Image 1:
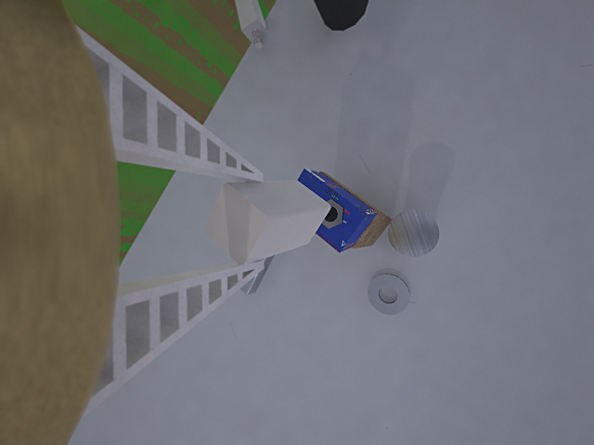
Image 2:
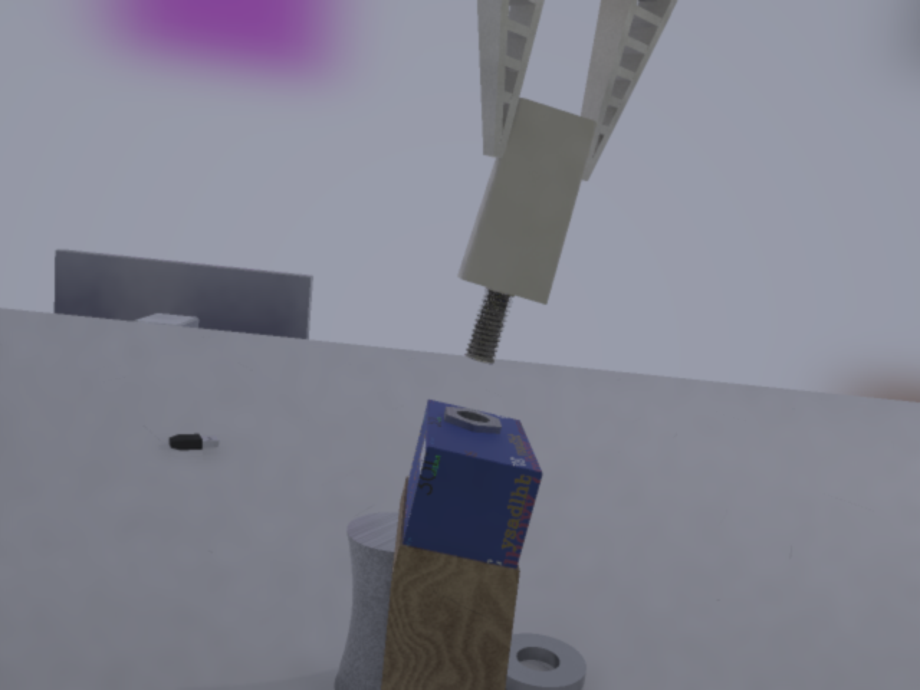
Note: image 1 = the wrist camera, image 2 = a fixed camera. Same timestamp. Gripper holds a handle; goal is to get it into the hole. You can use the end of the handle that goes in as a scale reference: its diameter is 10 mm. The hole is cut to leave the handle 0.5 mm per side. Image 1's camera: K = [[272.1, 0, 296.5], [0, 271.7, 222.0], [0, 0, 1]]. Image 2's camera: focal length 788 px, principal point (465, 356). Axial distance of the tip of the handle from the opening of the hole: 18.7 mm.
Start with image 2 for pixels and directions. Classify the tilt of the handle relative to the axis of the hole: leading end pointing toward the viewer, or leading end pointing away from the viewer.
toward

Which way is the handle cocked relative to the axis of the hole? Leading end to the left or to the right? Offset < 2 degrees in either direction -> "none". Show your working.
Leading end at (479, 359)
50 mm back along its center line: (526, 203)
If it were straight, that would be at (519, 200)
The difference has a component of 7.4 px to the right
At about 3.31 px/mm, that's 7.4 / 3.31 = 2.2 mm
Its back end leans asin(2.2 / 50) = 3° that way, so its leading end points to the left
So: left

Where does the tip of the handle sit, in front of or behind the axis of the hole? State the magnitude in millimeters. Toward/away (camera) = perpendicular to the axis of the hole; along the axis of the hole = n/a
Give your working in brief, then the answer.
Image 2: leading end at (479, 359), hole at (473, 416)
Image 1: leading end at (318, 208), hole at (330, 214)
Let g be the gap along the axis, d the offset away from image 2's camera, and s the offset to the right in image 2
s ≈ -2.7 mm
In image 2 it looks 17.5 mm out along the axis: 0.97 g + 0.23 d = 17.5
In image 1 it looks 7.1 mm out along the axis: 0.38 g - 0.64 d + 0.67 s = 7.1
Solving: g = 18.7 mm, d = -2.8 mm
So: 2.8 mm in front

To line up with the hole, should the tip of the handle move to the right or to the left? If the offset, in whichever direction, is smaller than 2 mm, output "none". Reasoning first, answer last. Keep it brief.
Leading end at (479, 359), hole at (473, 416)
Gap along the axis ≈ 18.7 mm
Pushed straight in, it lands at (464, 416)
Its miss has a component of 8.5 px to the left
Scale that way ≈ 3.16 px/mm
Offset = 8.5 / 3.16 = 2.7 mm
So: right
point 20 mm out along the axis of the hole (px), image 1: (317, 215)
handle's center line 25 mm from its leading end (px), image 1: (298, 212)
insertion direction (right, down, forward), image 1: [0.49, -0.06, 0.87]
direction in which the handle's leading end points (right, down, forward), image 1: [0.49, -0.12, 0.87]
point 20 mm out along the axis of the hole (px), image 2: (488, 356)
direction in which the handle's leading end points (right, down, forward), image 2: [-0.29, 0.95, 0.12]
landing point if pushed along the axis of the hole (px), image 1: (329, 208)
